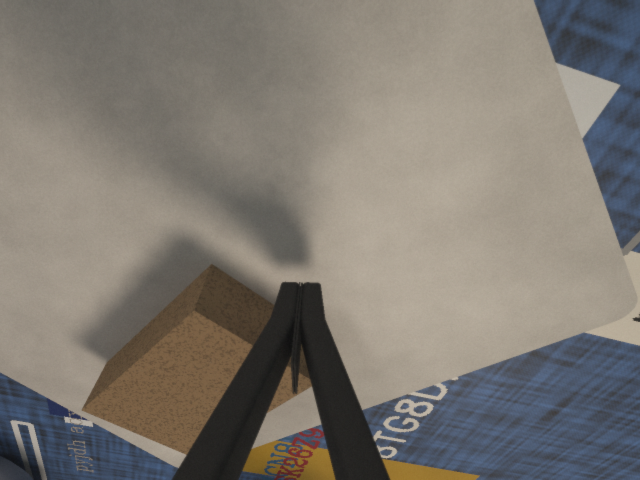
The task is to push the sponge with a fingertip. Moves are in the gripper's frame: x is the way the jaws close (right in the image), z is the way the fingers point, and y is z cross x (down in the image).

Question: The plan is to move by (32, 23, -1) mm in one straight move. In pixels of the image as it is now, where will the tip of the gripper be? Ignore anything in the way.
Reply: (378, 341)

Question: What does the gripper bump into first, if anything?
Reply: Nothing

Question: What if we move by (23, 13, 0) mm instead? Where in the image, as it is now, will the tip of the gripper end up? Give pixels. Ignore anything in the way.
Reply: (358, 322)

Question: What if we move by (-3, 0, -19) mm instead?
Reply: (289, 335)

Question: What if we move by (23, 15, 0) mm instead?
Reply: (358, 324)

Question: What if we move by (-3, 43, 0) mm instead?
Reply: (298, 367)
